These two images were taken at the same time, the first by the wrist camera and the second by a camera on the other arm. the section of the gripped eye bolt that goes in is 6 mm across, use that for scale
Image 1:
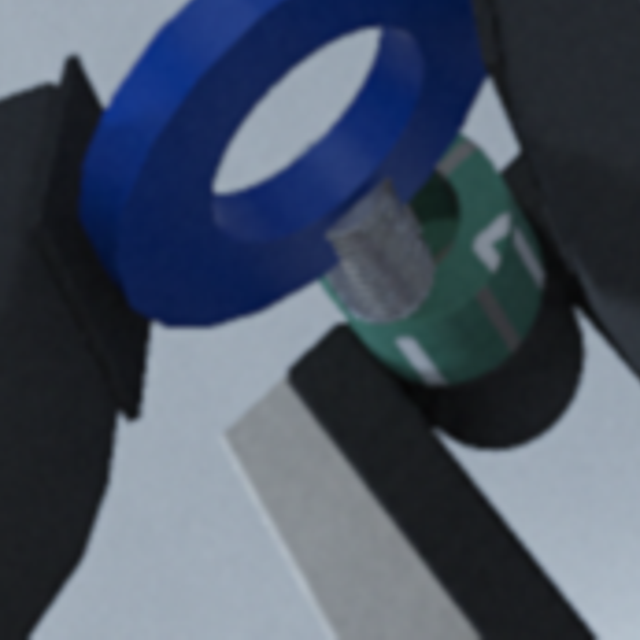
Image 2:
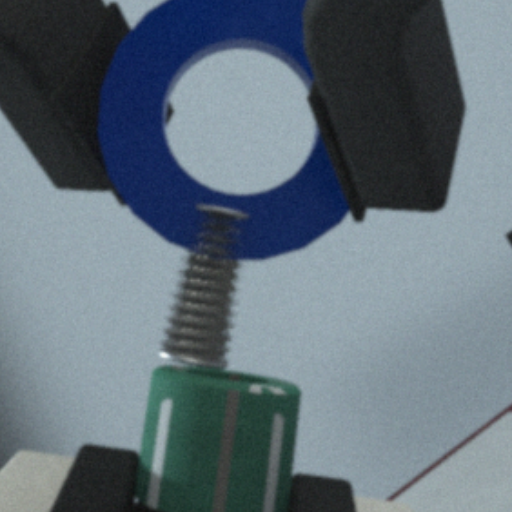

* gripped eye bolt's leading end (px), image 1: (384, 273)
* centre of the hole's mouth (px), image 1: (404, 218)
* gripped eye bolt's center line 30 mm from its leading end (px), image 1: (249, 15)
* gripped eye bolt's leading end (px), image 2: (192, 361)
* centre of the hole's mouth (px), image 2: (227, 376)
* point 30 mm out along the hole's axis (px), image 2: (272, 32)
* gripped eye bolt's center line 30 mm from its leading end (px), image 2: (262, 11)
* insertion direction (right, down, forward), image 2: [-0.13, 0.96, -0.25]
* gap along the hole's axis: 0.9 mm
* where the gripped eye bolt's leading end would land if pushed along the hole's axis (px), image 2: (190, 373)
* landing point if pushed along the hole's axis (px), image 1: (389, 280)
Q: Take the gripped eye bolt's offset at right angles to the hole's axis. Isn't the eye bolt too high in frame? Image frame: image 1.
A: No
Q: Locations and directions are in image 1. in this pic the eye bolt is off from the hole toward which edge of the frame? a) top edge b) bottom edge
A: b
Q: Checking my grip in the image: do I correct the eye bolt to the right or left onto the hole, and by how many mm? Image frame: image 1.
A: Right, 1.1 mm
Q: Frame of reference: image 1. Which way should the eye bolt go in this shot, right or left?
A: It should go right.
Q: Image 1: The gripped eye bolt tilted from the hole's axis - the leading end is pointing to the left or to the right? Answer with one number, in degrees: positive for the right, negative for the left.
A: -4
